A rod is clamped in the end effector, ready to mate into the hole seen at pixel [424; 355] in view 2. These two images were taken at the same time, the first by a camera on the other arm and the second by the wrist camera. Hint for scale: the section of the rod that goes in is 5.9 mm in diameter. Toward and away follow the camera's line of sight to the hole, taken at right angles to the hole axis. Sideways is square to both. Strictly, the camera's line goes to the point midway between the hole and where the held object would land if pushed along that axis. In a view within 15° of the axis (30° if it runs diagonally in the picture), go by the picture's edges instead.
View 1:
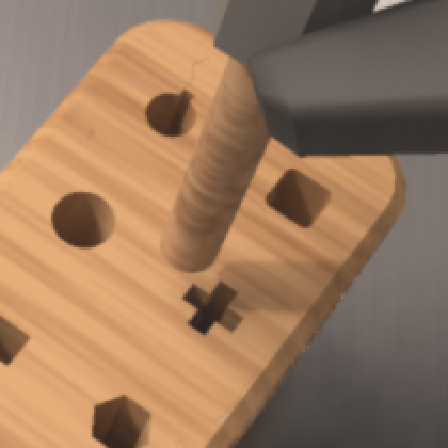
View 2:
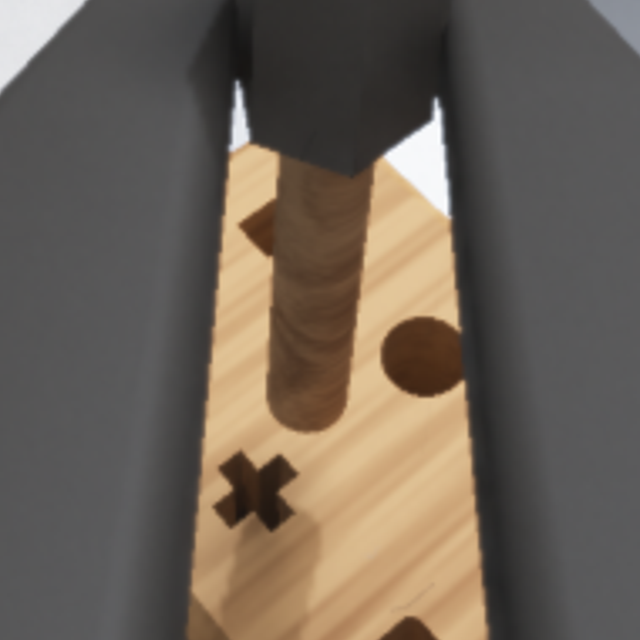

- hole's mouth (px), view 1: (83, 219)
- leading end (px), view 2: (306, 394)
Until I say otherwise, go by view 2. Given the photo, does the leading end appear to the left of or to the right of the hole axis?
left
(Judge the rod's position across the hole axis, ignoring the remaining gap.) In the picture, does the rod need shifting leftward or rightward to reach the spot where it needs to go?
It needs shifting rightward.
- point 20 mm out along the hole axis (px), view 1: (110, 124)
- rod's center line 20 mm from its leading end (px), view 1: (234, 138)
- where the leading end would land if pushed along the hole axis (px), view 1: (174, 281)
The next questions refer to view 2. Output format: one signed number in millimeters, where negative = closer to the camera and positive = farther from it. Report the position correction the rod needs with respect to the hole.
8.0
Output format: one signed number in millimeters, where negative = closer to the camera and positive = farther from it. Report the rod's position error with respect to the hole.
-8.0
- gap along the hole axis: 8.1 mm
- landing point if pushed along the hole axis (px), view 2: (308, 449)
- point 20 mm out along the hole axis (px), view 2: (434, 207)
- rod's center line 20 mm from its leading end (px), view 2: (319, 243)
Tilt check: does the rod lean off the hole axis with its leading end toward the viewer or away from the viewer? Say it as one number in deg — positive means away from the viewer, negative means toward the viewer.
1
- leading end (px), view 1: (189, 247)
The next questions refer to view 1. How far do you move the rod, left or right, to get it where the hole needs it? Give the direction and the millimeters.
11.3 mm left
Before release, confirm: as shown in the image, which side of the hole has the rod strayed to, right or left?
Right
